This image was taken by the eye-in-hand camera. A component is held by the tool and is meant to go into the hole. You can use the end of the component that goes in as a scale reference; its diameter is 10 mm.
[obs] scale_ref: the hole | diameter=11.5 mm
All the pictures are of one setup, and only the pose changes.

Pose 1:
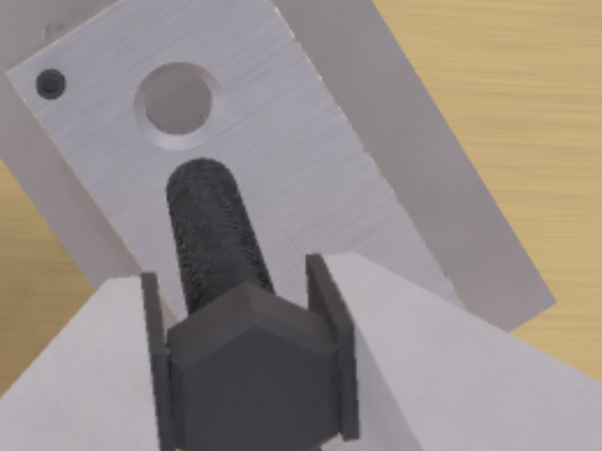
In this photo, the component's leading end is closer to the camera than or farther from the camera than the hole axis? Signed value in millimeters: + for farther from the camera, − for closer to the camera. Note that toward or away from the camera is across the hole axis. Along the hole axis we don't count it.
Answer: 0.0
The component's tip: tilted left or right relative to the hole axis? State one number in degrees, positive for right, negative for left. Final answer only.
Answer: 0
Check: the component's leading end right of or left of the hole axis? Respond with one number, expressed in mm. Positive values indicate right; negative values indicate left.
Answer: 0.0
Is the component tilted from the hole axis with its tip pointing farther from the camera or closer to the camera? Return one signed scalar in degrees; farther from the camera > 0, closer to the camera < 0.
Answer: 0
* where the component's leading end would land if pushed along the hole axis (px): (179, 106)
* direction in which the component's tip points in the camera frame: [-0.09, -0.21, 0.97]
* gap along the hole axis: 40.4 mm

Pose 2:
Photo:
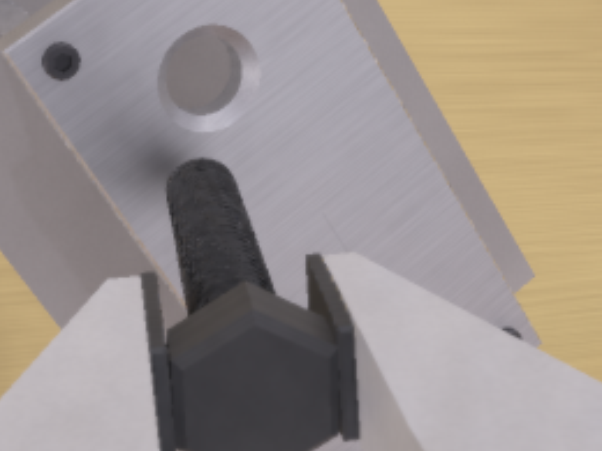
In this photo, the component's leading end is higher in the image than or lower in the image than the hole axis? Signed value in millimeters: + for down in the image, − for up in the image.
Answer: 14.1
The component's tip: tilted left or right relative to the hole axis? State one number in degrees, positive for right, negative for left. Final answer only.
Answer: 16
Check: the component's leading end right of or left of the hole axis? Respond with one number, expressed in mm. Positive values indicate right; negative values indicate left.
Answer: -3.4
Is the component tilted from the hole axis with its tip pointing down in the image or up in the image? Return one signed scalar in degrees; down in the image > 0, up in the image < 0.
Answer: -2
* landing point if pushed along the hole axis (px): (187, 178)
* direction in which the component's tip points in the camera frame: [-0.09, -0.21, 0.97]
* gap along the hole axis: 5.6 mm

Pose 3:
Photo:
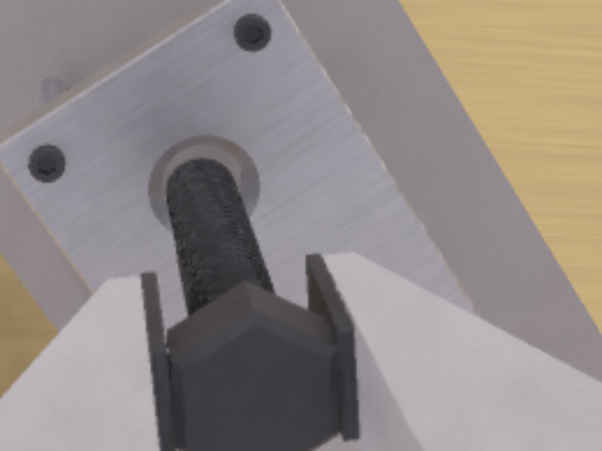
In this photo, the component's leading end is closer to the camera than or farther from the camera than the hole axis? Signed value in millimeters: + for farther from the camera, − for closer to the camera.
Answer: -0.2
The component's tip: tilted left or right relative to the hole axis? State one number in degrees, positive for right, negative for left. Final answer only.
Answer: 0
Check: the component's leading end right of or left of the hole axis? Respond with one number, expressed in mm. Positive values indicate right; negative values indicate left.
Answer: -0.5
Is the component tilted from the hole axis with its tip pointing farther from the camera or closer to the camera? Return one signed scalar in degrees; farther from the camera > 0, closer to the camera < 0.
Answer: 0
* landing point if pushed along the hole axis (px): (200, 188)
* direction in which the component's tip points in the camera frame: [-0.09, -0.21, 0.97]
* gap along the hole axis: 0.9 mm

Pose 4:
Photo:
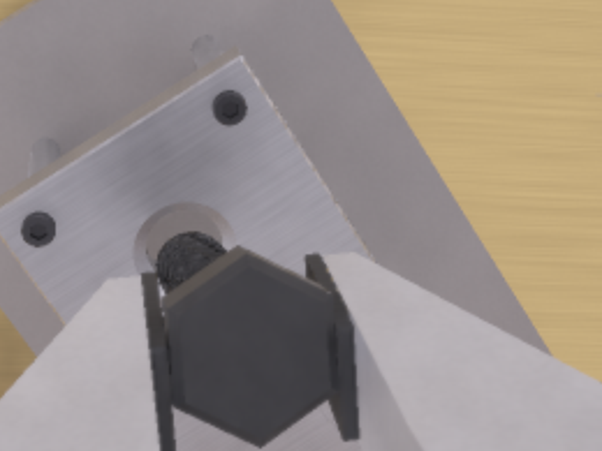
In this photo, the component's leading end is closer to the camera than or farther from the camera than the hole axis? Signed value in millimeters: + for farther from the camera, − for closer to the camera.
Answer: -3.2
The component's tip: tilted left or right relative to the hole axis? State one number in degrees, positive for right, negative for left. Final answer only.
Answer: -4
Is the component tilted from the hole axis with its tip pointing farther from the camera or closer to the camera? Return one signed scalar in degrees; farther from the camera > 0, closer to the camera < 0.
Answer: 15
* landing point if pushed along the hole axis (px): (184, 231)
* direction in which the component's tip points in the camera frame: [-0.11, 0.06, 0.99]
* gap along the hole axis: 12.7 mm
